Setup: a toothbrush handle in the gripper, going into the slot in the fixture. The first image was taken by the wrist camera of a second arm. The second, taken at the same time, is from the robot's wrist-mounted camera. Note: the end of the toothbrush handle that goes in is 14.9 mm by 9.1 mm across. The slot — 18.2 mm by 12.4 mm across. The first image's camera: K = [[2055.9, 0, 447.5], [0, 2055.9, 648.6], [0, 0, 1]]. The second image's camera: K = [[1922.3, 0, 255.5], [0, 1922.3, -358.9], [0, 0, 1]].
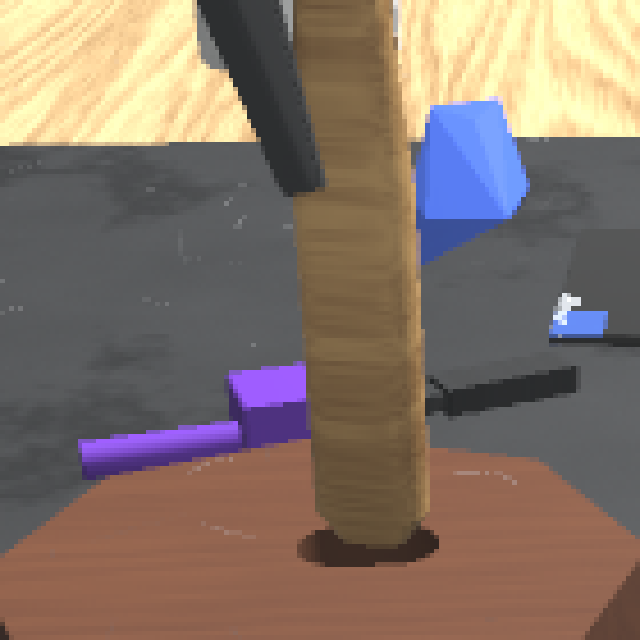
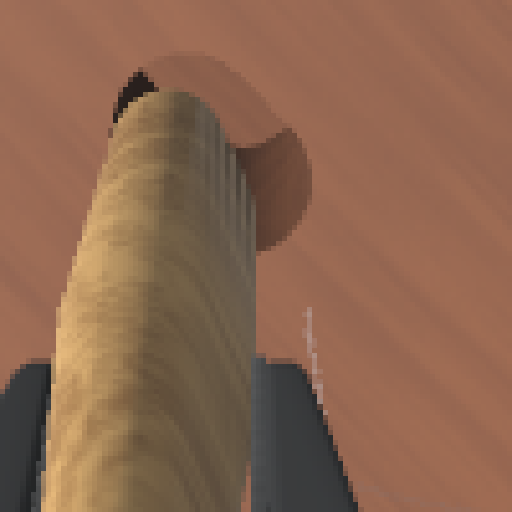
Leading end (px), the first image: (374, 536)
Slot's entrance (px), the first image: (367, 545)
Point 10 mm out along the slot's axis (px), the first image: (363, 472)
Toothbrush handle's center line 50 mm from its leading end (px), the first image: (350, 146)
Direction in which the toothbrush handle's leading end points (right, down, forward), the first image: [0.04, 0.88, 0.47]
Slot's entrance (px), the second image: (211, 155)
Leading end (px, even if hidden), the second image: (185, 167)
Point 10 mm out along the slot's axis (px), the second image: (208, 188)
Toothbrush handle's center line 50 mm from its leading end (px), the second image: (152, 406)
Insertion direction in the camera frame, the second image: [0.00, 0.01, 1.00]
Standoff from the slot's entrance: 0.1 mm
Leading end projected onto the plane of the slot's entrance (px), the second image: (185, 166)
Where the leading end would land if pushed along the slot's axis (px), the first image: (374, 537)
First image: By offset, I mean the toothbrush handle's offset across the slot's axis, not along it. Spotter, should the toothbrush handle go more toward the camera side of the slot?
Yes
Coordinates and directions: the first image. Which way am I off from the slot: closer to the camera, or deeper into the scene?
Deeper into the scene.
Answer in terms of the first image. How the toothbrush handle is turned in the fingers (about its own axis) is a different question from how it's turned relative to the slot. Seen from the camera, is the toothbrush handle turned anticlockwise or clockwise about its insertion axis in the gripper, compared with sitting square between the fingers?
Anticlockwise
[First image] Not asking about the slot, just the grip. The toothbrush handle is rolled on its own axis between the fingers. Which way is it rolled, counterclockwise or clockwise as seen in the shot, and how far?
Counterclockwise, 24°
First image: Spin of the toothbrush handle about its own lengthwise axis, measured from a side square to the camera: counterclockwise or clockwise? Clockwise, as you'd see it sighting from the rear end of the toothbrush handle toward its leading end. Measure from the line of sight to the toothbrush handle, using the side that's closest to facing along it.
Clockwise
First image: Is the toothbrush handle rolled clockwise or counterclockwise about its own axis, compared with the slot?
Clockwise
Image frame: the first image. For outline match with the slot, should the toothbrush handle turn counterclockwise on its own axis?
Yes
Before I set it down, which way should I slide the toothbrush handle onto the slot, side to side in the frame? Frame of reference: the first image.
Left
